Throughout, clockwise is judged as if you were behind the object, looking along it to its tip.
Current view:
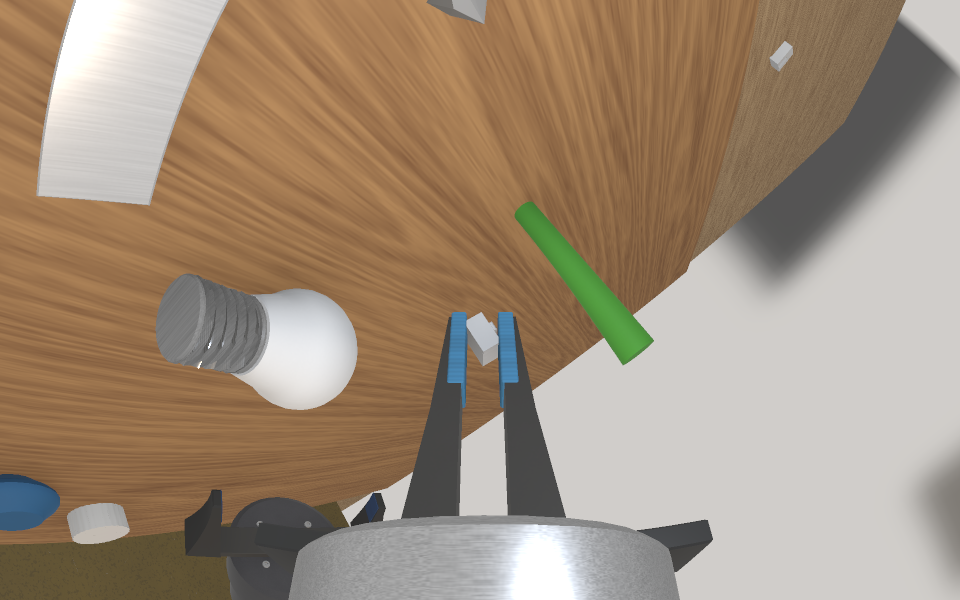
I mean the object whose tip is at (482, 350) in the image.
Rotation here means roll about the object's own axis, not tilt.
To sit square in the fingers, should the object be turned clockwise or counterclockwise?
Clockwise
